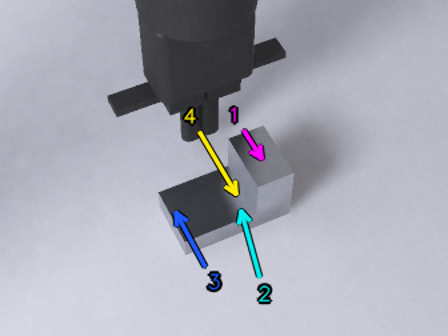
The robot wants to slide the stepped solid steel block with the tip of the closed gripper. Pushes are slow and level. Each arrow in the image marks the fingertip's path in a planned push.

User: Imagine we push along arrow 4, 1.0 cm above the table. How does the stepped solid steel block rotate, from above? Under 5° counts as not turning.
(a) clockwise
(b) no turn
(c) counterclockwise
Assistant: b

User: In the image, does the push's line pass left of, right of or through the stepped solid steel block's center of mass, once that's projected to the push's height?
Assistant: Through it

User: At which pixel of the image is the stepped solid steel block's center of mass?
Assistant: [237, 190]

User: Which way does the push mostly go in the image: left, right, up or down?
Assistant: down

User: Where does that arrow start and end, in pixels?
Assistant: From [200, 132] to [236, 193]
